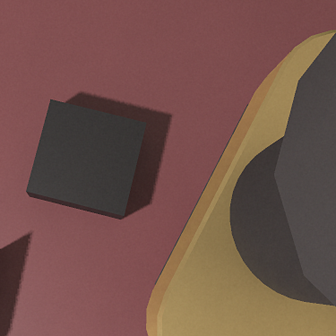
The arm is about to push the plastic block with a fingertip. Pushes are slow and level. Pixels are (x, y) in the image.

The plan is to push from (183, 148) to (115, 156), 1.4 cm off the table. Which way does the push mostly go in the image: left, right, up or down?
left

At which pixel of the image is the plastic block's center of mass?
(86, 160)

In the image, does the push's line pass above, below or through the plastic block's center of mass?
Through it

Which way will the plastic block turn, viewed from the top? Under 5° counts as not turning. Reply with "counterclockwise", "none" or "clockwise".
none
